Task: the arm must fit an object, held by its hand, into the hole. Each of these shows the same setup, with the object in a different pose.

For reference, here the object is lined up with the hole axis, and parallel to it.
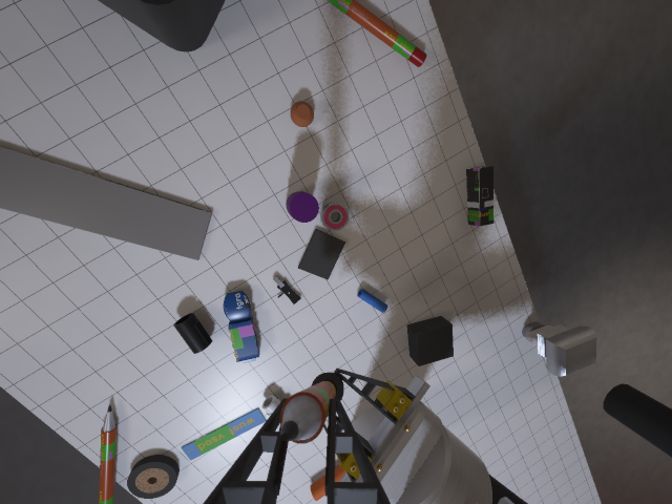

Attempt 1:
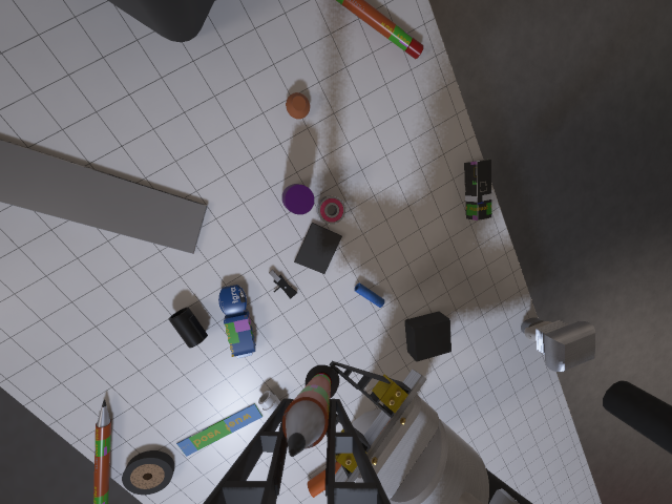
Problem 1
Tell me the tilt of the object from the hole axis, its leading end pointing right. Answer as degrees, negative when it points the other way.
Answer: -2

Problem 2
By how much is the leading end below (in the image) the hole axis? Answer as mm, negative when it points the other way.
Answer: +0.1
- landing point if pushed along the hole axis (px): (321, 382)

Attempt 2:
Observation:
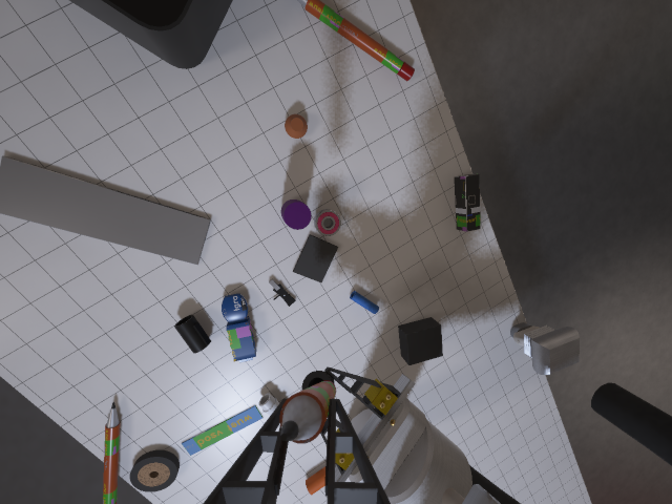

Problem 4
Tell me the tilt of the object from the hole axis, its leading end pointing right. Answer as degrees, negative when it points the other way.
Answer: 0

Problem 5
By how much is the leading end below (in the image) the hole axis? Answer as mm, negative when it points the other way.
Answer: +1.2
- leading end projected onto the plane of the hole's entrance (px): (328, 389)

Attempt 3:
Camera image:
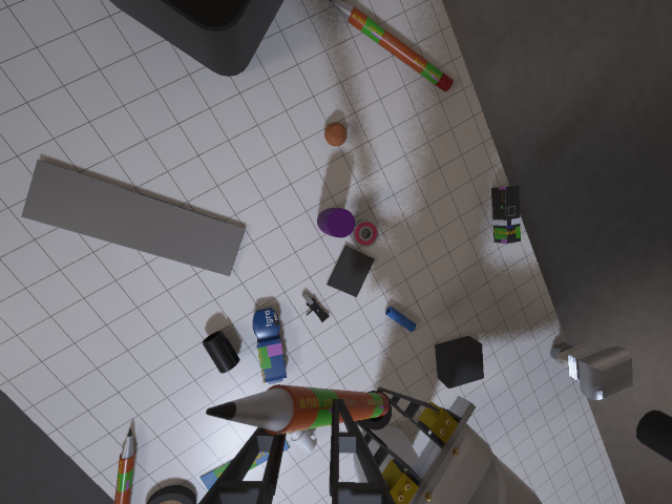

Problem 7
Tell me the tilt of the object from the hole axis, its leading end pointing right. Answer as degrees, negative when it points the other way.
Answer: +20

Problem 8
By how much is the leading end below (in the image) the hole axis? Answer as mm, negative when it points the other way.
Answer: -3.2
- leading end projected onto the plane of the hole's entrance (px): (378, 404)

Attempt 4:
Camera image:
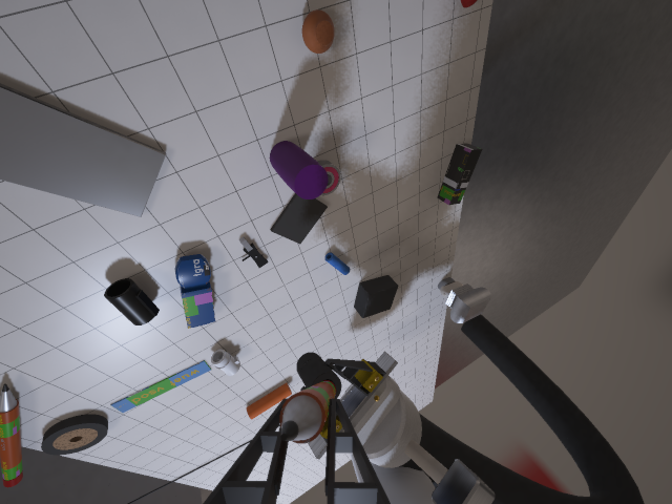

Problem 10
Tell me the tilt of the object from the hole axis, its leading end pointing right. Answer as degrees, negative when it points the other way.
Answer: +20

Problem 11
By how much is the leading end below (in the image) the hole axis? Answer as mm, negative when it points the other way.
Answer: -3.0
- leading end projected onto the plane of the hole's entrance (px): (322, 385)

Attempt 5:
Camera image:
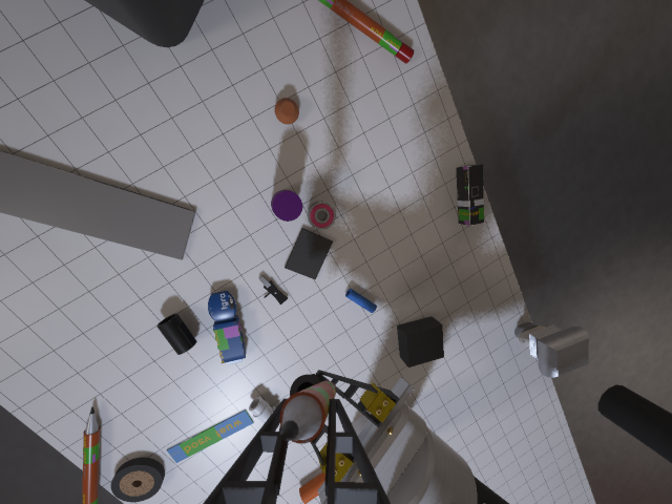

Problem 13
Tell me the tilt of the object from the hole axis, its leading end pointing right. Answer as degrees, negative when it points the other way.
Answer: 0

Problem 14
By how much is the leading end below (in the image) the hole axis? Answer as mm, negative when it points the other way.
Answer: -1.1
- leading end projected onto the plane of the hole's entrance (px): (326, 391)

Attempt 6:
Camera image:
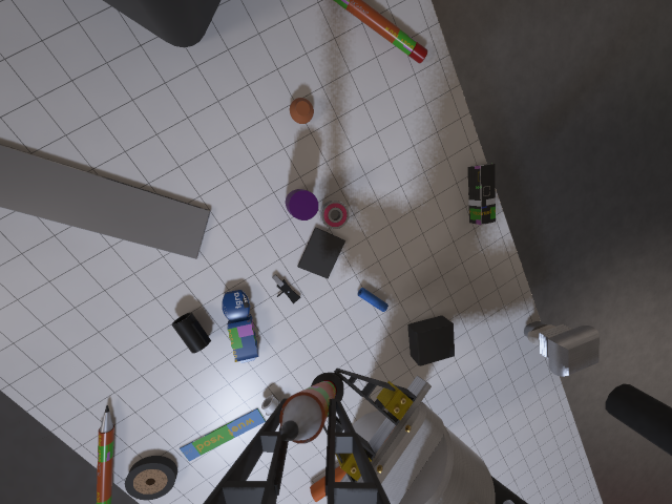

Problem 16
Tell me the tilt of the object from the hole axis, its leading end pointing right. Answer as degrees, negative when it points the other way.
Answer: 0

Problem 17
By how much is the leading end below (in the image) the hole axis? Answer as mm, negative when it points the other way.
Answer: 0.0
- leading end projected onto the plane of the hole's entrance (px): (326, 390)

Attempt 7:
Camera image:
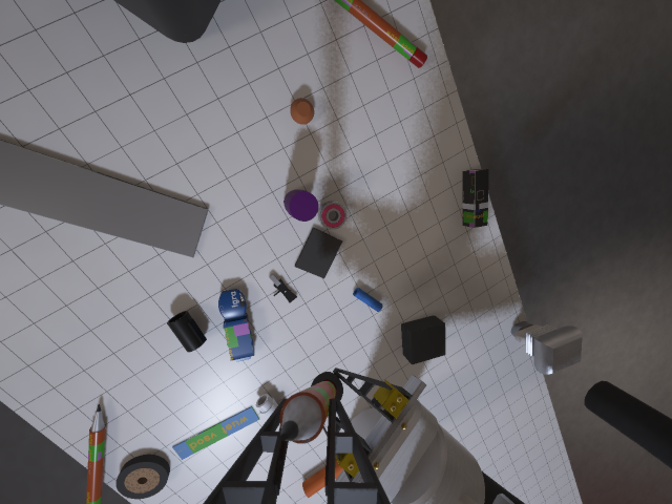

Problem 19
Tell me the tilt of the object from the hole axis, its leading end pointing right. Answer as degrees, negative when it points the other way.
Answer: +2

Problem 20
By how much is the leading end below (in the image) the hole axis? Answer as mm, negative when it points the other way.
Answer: 0.0
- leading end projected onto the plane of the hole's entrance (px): (326, 390)
